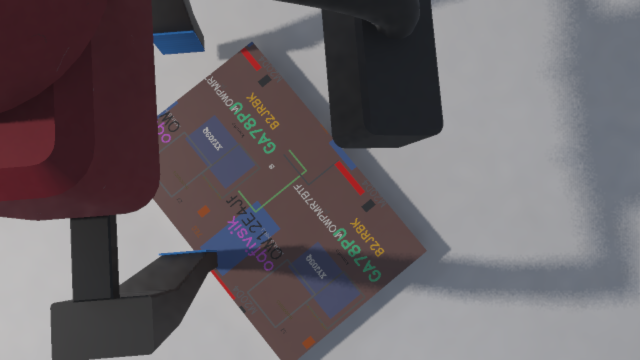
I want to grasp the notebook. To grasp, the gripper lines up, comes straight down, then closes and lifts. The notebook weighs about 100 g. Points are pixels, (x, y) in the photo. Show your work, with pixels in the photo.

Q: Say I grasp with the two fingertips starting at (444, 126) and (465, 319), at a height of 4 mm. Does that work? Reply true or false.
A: Way in: clear.
Between the pads: nothing. They close 6 mm to the side of it.
Answer: false
